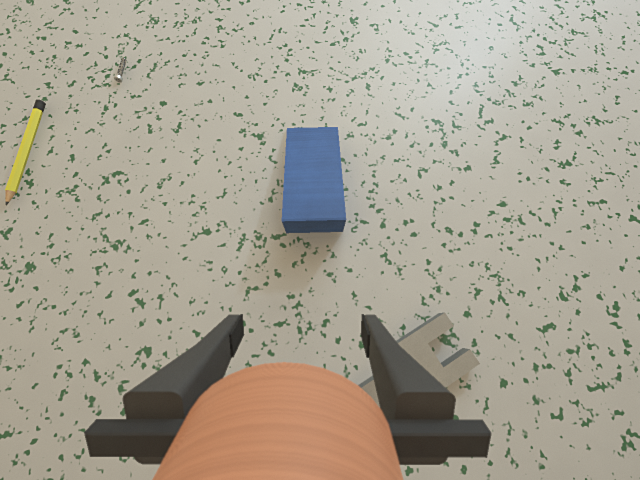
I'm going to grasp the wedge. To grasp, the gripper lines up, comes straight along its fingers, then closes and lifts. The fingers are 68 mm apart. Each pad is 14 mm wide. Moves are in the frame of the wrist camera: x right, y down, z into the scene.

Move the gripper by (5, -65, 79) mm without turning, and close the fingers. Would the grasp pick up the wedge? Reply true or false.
true
